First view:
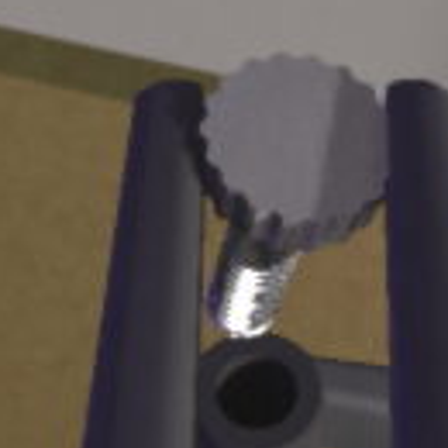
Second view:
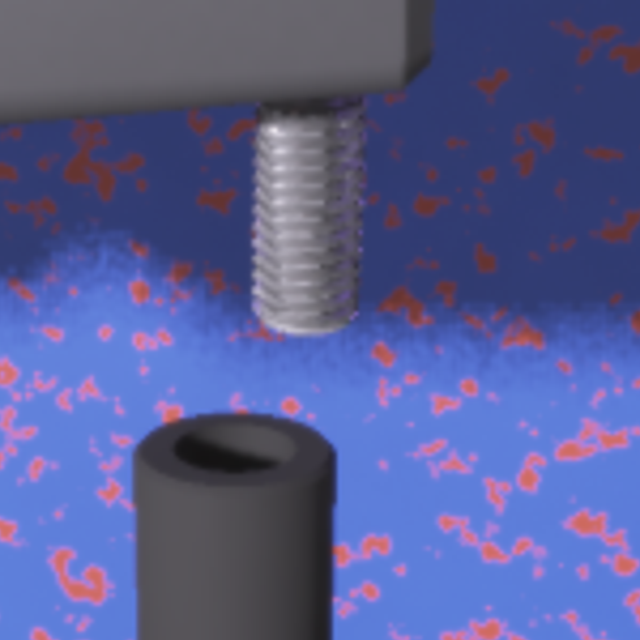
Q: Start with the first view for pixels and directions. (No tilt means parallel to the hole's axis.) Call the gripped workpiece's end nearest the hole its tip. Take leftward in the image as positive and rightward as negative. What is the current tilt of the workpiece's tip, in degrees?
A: 9°
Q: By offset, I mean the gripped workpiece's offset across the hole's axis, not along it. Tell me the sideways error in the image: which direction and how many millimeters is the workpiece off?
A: Left, 2 mm
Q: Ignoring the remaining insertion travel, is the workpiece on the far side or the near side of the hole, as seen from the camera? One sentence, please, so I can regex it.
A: It is on the far side.
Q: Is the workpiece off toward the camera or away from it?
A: away
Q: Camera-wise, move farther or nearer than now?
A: Nearer
